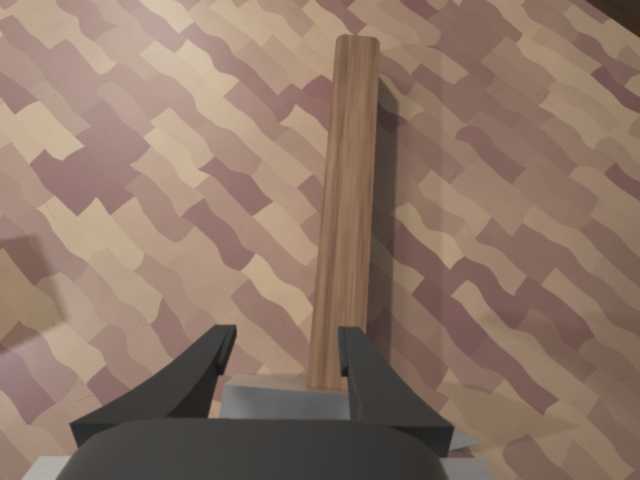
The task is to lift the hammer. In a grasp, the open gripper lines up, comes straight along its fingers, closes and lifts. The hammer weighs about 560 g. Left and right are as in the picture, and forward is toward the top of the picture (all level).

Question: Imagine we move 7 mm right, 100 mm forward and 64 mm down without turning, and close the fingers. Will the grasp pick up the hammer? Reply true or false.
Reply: false

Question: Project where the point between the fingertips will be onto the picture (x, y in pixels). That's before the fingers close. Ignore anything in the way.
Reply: (309, 154)
